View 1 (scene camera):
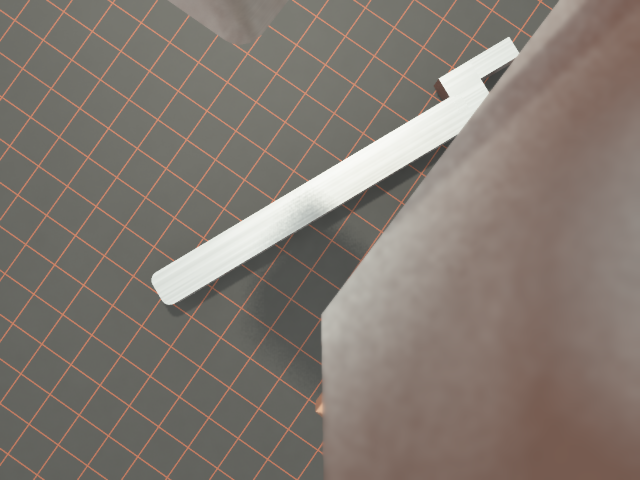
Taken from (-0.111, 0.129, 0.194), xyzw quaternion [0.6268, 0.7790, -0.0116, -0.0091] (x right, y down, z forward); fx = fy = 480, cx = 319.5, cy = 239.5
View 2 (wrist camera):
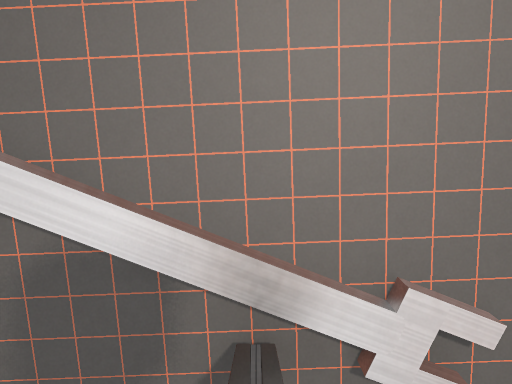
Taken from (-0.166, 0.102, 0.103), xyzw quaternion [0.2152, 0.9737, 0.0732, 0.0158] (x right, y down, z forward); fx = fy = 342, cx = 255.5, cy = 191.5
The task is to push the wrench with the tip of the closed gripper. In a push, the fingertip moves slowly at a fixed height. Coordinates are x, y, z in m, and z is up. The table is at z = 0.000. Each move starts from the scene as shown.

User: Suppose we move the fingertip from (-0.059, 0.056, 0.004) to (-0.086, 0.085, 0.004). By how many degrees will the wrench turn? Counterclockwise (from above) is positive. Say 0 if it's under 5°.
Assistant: 0

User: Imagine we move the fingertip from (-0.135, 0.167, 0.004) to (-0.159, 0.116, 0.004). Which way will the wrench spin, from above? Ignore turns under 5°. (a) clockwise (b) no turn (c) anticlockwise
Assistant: c

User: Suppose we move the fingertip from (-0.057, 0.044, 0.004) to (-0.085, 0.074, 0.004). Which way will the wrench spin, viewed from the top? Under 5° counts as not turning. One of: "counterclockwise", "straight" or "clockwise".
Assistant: straight

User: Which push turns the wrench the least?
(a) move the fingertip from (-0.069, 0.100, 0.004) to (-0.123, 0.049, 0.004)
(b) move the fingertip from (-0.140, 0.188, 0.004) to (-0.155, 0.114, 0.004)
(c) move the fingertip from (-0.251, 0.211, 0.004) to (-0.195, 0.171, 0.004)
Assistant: (c)
